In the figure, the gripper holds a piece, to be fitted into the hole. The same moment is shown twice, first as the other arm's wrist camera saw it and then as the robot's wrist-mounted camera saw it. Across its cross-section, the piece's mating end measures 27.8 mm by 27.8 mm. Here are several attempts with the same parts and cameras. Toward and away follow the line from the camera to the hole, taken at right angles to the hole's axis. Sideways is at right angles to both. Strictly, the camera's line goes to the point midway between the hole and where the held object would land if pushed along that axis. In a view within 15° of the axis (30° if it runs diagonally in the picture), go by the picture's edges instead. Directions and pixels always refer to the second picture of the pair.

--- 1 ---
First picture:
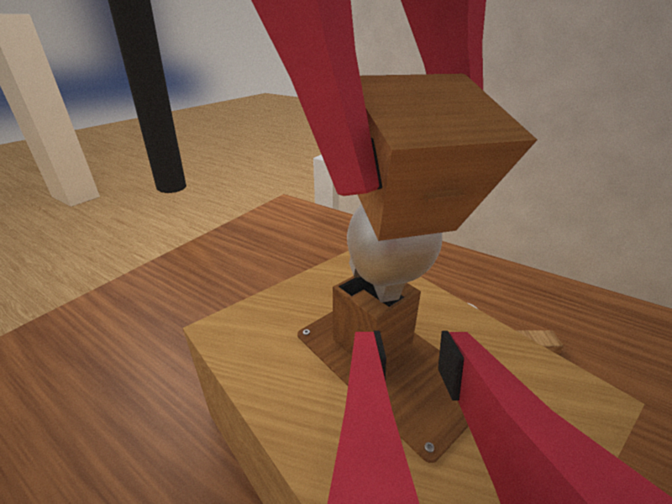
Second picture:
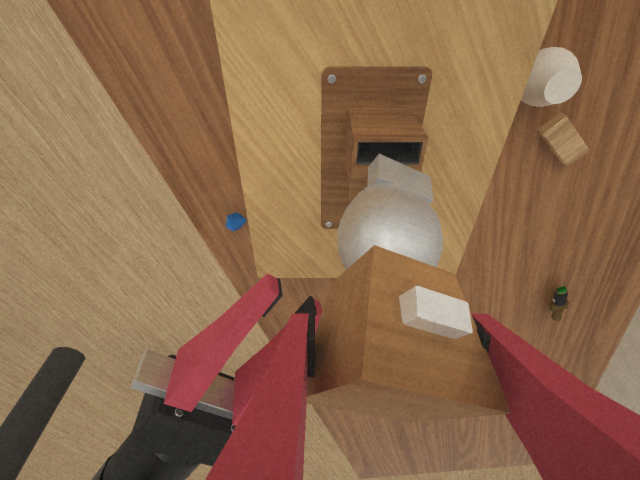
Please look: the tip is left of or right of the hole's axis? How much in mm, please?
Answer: 1.0 mm left
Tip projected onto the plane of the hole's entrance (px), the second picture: (385, 176)

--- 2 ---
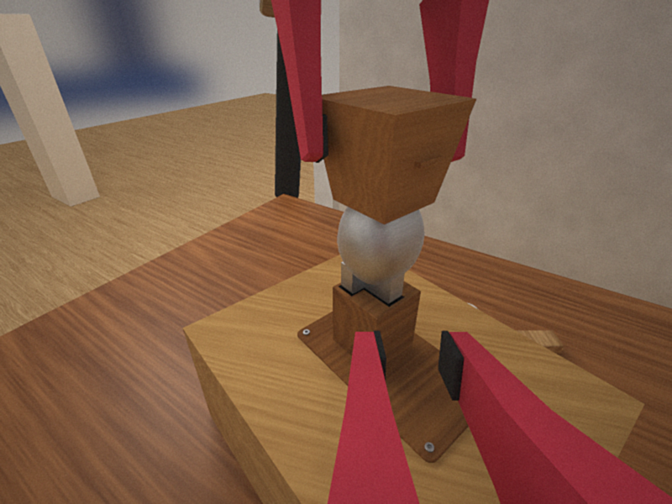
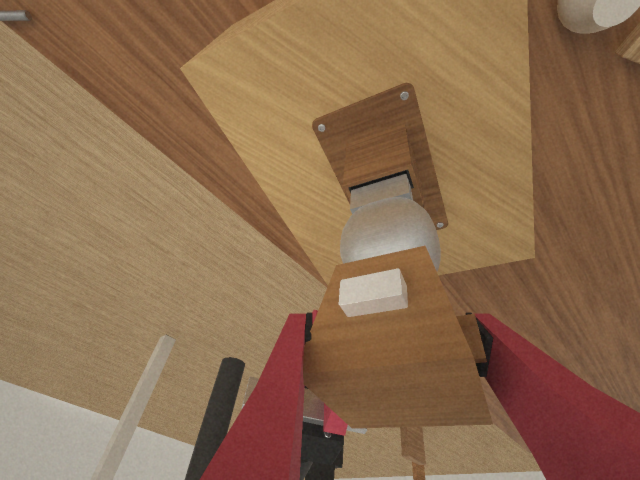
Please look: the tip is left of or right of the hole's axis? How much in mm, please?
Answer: 0.0 mm
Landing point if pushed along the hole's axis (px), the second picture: (386, 201)

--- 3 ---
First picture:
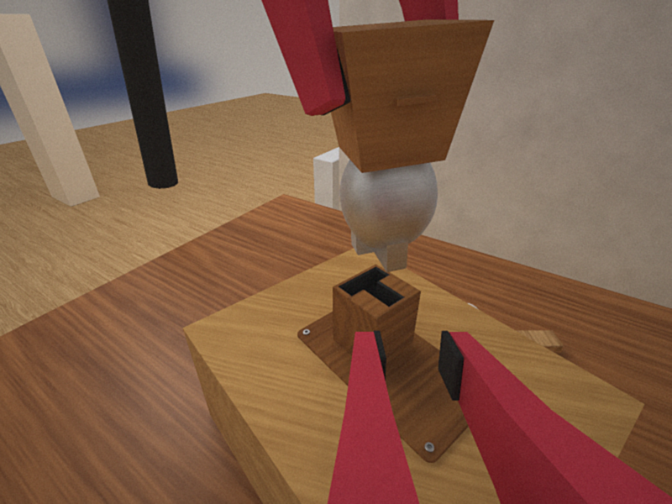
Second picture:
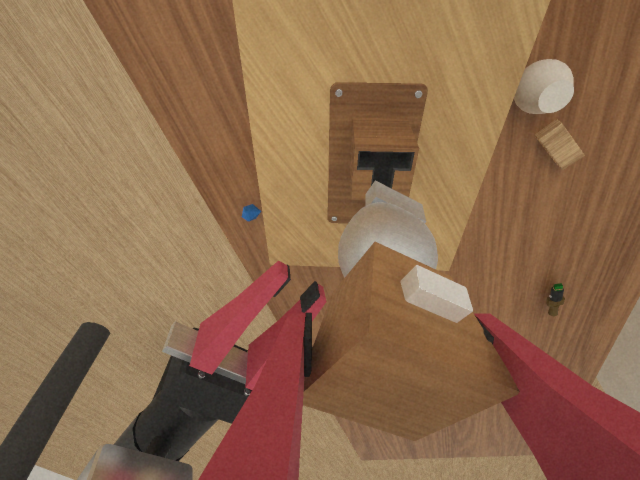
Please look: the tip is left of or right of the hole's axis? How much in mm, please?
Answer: 2.9 mm left
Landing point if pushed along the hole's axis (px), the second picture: (379, 185)
